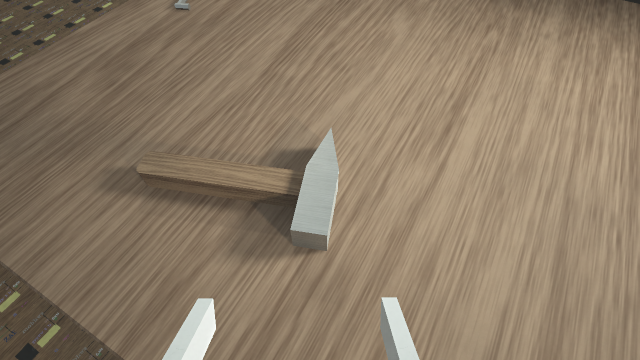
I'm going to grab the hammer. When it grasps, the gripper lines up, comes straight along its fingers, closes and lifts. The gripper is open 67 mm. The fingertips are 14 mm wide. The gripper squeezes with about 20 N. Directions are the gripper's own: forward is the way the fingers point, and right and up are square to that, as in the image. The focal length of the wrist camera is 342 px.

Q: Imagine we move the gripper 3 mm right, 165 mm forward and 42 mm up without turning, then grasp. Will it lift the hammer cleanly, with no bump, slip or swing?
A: No

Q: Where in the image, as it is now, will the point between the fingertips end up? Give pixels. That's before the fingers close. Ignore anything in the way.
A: (312, 145)

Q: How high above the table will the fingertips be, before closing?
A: 51 mm
